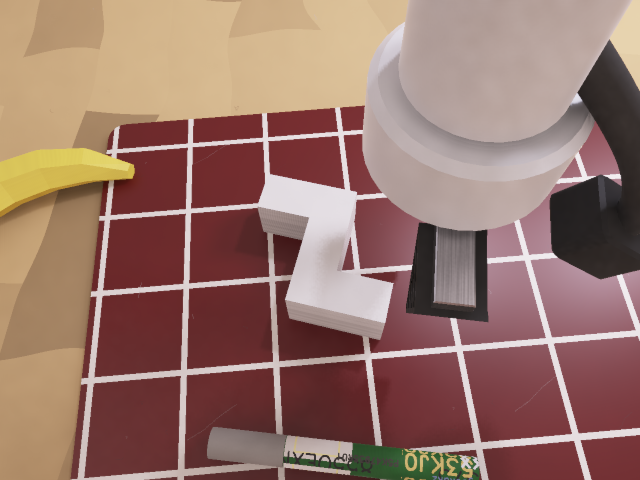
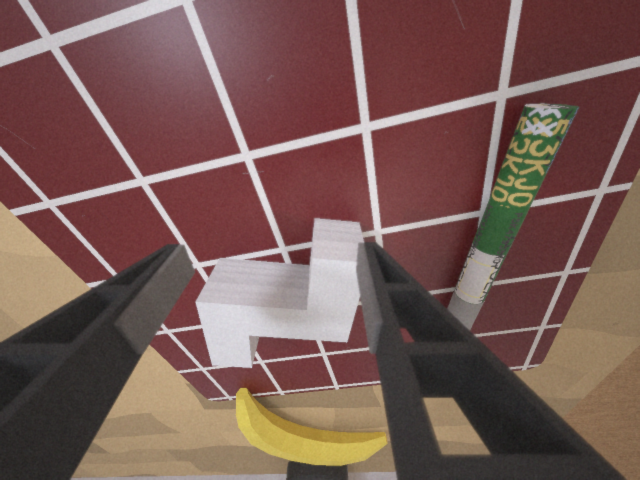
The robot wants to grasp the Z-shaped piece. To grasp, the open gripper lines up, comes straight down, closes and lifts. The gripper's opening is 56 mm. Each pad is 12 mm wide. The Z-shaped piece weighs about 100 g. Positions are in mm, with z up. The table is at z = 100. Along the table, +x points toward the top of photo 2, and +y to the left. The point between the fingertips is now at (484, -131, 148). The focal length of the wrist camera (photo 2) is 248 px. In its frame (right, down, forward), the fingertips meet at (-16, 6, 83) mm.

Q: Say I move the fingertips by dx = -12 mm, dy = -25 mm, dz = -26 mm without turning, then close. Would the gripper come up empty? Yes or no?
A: No

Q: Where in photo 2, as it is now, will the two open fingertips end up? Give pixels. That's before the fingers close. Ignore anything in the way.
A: (278, 243) and (402, 242)

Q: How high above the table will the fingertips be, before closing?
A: 22 mm

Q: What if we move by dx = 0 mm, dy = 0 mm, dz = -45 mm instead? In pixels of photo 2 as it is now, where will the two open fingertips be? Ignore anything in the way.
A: (231, 200) and (346, 199)

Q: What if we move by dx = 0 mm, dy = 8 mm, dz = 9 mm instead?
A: (154, 275) and (335, 274)

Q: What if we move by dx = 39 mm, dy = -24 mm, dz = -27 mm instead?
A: (264, 119) and (429, 116)

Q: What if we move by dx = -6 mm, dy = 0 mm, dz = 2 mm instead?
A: (193, 276) and (356, 275)
